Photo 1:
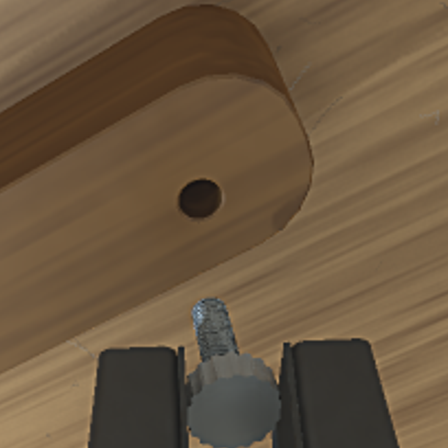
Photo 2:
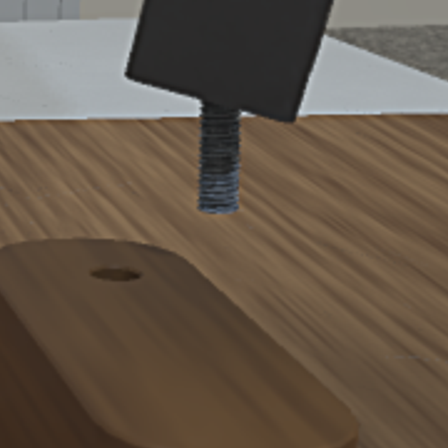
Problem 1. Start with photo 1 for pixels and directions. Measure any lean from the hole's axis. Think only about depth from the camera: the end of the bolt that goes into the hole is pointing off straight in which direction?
Away from the camera

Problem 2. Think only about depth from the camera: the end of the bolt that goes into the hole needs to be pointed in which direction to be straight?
Toward the camera

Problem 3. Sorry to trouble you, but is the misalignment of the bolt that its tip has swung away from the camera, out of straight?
Yes

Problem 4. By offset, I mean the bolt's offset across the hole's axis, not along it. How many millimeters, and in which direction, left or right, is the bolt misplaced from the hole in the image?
2.4 mm, left

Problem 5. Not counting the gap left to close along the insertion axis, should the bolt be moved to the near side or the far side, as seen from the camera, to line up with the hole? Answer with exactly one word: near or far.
near

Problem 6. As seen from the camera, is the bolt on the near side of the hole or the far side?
far
